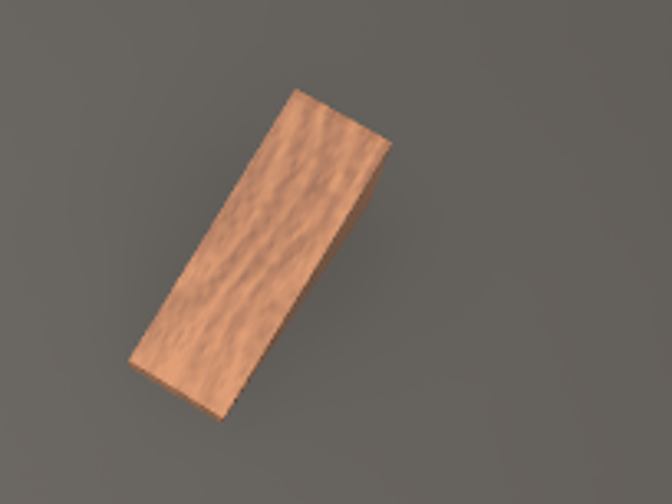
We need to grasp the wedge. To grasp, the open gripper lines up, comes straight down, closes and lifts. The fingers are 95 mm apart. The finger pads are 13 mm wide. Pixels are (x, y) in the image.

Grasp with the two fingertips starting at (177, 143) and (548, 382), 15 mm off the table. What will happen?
It's held firmly, and lifts cleanly.
